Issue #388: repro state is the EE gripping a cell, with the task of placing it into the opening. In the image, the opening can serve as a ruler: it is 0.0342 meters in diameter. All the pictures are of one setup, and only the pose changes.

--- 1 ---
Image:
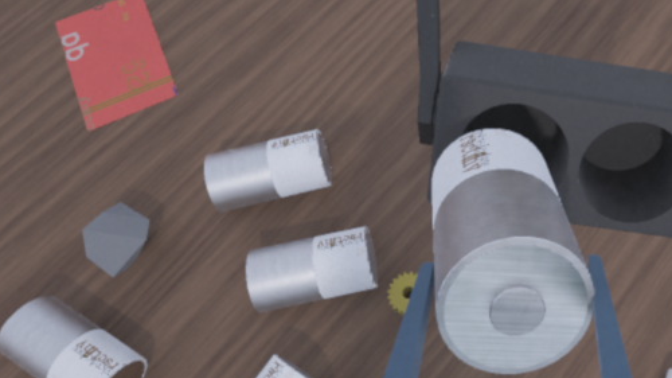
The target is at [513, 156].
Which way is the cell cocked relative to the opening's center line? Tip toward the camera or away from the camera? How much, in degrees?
2° away

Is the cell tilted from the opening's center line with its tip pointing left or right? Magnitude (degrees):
8° left

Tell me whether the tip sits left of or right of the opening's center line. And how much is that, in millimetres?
5.9 mm left

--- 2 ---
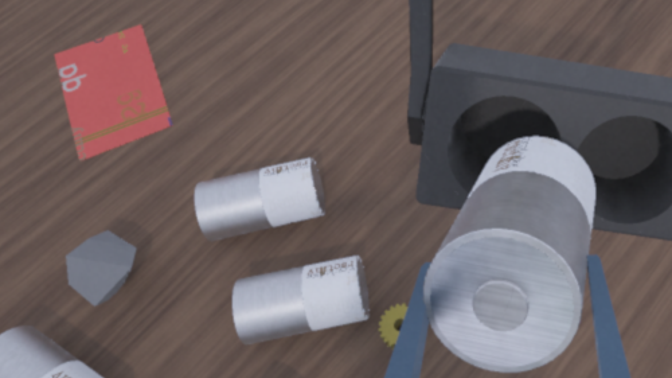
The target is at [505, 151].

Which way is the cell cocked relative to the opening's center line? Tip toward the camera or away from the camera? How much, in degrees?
1° toward

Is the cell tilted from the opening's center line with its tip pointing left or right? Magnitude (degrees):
7° right

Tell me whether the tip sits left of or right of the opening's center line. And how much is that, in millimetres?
10.1 mm right

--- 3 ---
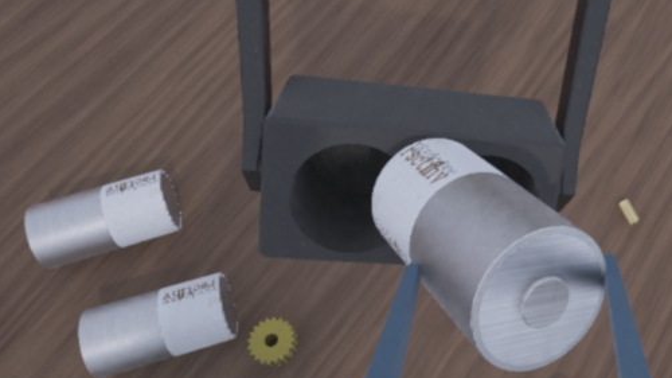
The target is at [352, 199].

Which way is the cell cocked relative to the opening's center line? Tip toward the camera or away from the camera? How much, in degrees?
5° away

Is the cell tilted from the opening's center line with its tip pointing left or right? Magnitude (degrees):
21° left

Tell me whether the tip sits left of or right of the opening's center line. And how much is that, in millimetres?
21.0 mm right

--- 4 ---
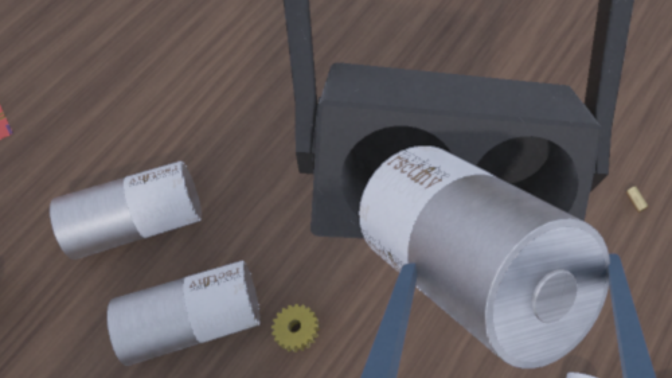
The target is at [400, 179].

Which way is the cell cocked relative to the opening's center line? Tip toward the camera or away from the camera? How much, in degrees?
5° away

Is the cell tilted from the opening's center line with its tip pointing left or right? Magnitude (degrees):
26° left

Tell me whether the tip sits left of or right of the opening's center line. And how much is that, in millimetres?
4.1 mm right

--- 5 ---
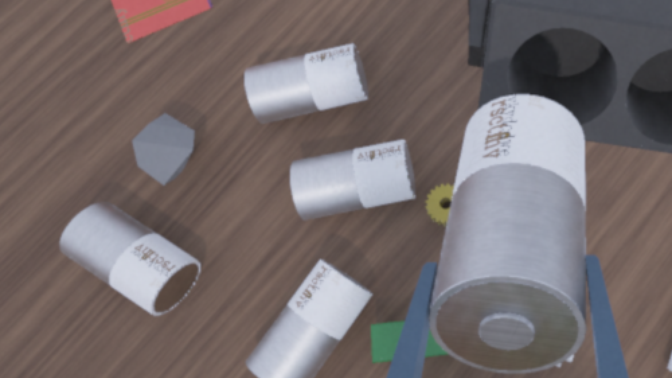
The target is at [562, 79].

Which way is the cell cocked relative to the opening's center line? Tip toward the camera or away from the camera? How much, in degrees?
9° toward

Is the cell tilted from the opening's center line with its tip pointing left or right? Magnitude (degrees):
2° right

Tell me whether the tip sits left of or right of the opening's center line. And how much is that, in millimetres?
10.7 mm left

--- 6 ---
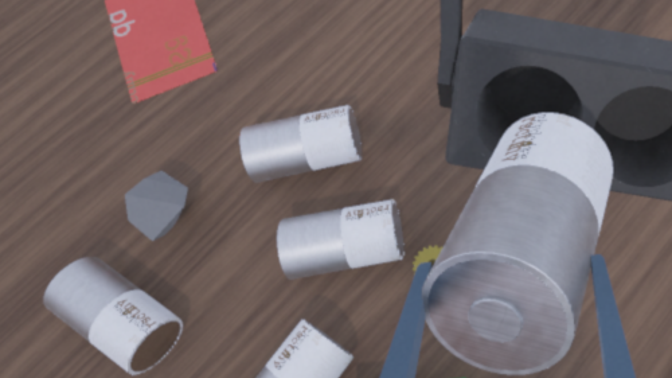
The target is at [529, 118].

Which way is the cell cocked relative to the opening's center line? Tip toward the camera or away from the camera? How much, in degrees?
8° toward

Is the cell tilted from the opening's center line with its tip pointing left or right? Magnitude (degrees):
9° right

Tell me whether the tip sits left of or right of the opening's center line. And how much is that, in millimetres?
8.9 mm right

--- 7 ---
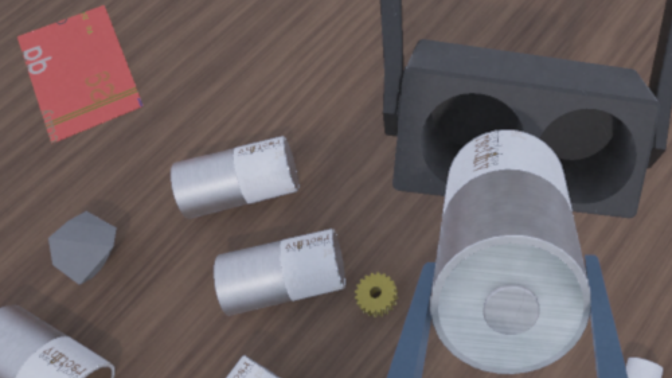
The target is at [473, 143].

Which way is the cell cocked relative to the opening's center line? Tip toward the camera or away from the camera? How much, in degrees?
0°

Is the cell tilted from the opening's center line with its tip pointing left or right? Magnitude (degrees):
0°

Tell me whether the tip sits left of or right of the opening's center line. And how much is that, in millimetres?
10.2 mm right

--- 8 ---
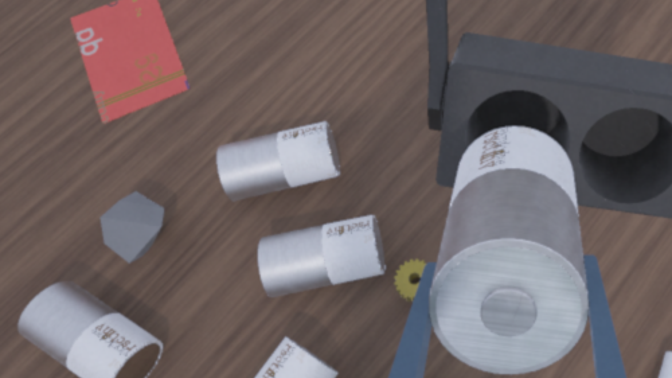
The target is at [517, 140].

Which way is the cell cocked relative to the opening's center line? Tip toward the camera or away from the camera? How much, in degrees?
0°

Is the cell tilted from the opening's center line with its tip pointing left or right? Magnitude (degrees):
0°

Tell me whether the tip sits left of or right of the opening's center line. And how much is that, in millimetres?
0.0 mm
